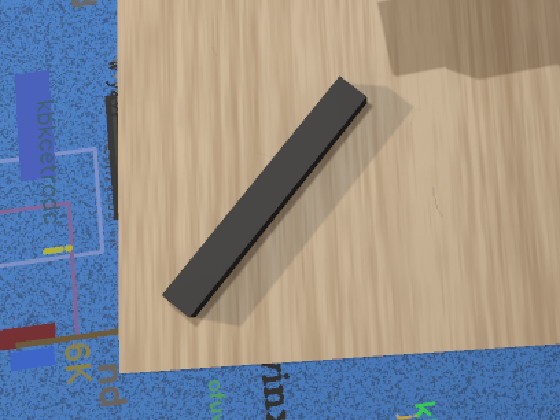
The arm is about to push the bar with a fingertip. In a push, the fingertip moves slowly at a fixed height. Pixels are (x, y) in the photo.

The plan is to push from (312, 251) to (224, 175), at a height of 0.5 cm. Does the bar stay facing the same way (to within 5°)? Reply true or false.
false
